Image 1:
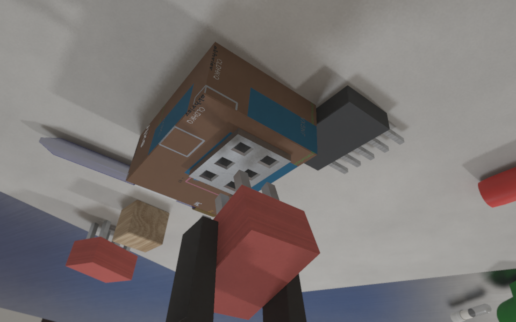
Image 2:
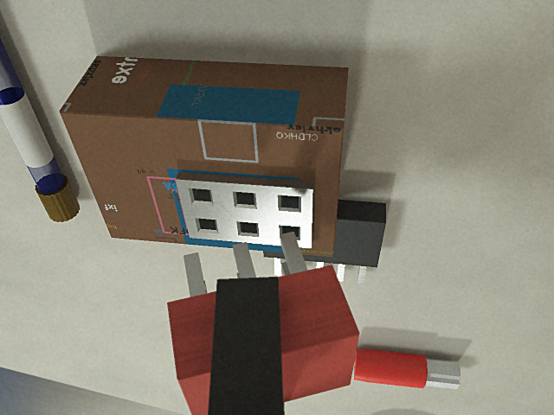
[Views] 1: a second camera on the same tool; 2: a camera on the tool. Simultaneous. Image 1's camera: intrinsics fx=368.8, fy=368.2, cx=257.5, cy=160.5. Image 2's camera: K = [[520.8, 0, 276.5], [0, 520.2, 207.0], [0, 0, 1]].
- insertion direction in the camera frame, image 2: [0.13, -0.73, 0.67]
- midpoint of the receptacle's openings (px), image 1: (237, 169)
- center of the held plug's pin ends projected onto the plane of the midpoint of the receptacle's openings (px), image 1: (239, 167)
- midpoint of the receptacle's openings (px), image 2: (246, 215)
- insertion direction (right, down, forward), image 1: [0.07, -0.81, 0.58]
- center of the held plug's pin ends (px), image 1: (235, 203)

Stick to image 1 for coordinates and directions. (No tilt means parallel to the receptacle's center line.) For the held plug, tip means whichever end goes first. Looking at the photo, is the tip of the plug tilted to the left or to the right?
To the left.

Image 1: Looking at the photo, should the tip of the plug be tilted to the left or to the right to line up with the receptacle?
To the right.

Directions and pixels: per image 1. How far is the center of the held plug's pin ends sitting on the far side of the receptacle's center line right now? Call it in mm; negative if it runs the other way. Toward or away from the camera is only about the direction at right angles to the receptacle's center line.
-1.4

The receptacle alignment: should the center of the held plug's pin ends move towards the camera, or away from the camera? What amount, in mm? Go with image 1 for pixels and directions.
1.4 mm away
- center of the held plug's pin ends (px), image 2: (242, 262)
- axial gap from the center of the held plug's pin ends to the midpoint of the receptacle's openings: 15.9 mm
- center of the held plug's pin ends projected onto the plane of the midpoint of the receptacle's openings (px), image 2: (252, 215)

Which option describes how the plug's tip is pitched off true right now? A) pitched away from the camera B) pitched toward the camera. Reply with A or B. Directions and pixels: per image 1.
A
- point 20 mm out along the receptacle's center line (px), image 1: (231, 214)
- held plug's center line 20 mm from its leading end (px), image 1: (243, 246)

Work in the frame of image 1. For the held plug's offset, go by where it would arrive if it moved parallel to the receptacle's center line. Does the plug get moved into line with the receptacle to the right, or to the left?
left
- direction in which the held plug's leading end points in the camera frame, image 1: [-0.17, -0.60, 0.78]
